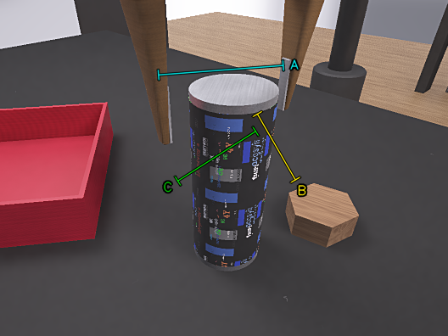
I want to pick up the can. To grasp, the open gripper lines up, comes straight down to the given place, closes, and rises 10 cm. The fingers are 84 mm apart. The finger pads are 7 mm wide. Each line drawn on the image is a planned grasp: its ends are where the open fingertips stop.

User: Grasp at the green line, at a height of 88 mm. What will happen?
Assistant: It's held firmly, and lifts cleanly.
